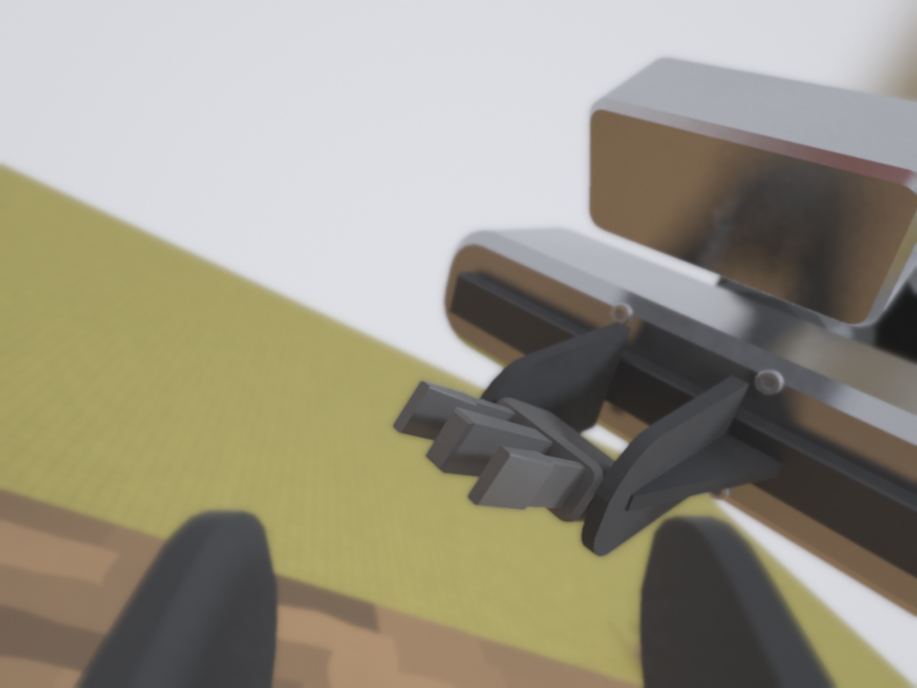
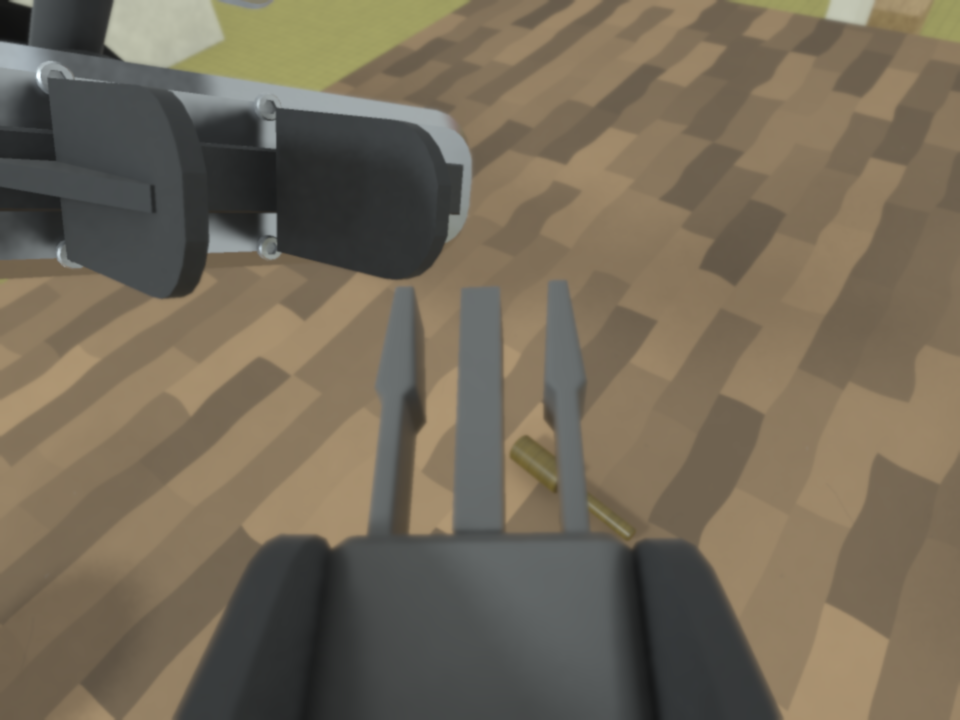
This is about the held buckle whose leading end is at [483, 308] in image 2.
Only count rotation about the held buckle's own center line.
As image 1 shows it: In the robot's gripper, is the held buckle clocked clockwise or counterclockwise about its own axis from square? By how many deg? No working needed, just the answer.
Clockwise, 4°
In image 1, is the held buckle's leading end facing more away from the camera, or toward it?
Toward
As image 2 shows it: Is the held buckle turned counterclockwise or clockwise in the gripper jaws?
Counterclockwise
